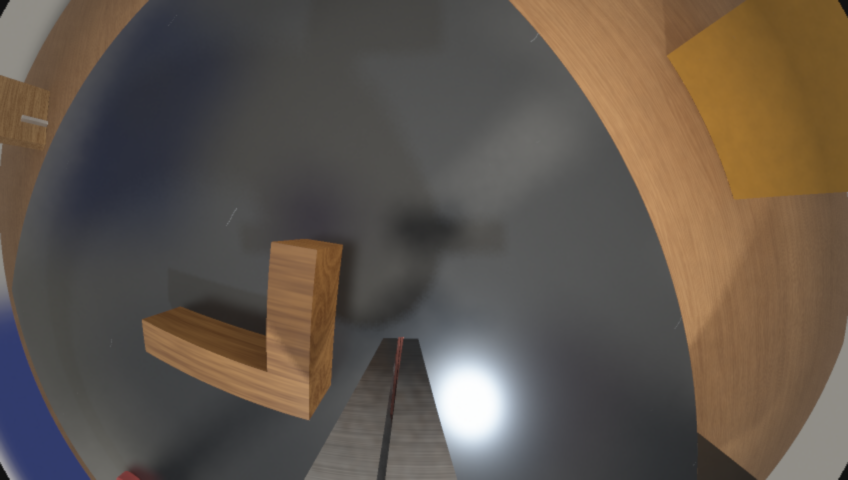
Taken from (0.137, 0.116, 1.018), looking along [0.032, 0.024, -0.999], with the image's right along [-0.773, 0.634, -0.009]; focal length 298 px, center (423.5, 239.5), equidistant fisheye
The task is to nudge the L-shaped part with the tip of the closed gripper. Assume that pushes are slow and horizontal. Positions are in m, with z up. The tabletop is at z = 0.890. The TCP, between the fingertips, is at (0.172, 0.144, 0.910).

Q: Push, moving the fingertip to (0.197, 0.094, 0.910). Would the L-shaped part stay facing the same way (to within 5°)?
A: No

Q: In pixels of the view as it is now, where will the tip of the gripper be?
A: (276, 281)

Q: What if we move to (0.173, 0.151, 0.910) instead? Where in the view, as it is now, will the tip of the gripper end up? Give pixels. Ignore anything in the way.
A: (411, 357)

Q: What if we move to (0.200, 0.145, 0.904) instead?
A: (355, 374)

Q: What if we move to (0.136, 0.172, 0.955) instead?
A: (564, 397)
